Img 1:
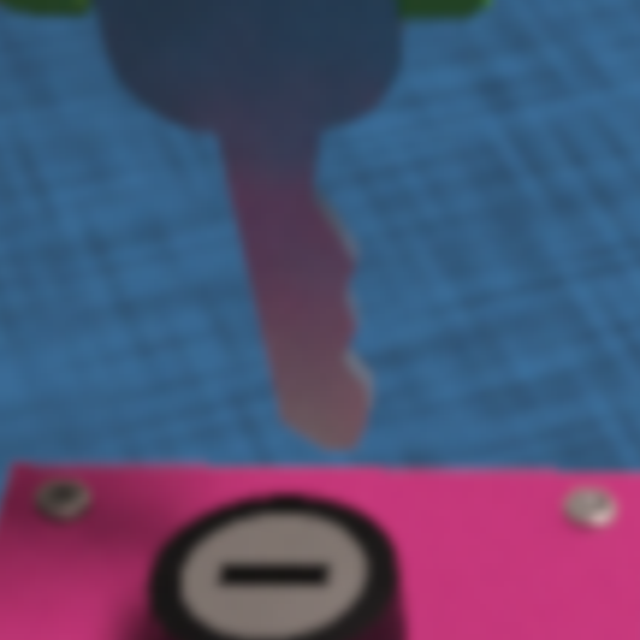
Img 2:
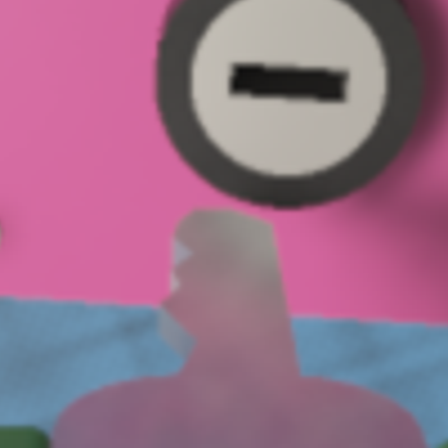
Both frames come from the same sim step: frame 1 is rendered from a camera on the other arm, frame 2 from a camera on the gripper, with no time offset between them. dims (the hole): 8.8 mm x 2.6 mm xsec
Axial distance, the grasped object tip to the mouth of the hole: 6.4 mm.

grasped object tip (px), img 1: (342, 440)
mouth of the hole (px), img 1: (274, 575)
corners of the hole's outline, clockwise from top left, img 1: (221, 563), (331, 564), (327, 587), (216, 585)
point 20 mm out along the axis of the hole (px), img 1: (238, 377)
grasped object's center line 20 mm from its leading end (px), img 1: (297, 230)
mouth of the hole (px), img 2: (288, 82)
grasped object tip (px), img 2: (211, 221)
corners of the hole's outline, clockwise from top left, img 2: (230, 61), (349, 69), (346, 103), (228, 95)
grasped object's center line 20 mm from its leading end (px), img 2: (224, 334)
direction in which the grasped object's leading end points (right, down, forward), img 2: [-0.05, -0.38, 0.92]
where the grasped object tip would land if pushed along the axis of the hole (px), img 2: (212, 193)
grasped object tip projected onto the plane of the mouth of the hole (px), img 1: (351, 501)

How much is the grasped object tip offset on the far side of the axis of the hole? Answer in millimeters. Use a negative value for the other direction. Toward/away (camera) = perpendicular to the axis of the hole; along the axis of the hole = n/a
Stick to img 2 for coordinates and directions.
9

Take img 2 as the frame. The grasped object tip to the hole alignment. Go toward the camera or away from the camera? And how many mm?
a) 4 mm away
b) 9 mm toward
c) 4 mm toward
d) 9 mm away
b

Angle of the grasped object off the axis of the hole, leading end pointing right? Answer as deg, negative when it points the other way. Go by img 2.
-3.1

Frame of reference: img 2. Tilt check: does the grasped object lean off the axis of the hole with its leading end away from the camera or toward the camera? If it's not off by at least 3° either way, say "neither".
neither

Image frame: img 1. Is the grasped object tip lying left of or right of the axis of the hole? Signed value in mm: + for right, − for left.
7

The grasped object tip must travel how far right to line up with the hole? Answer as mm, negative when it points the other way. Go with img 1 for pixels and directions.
-7

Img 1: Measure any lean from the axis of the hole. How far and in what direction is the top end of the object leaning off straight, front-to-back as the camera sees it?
1.9° away from the camera

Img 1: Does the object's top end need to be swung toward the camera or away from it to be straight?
The top end needs to be swung toward the camera.
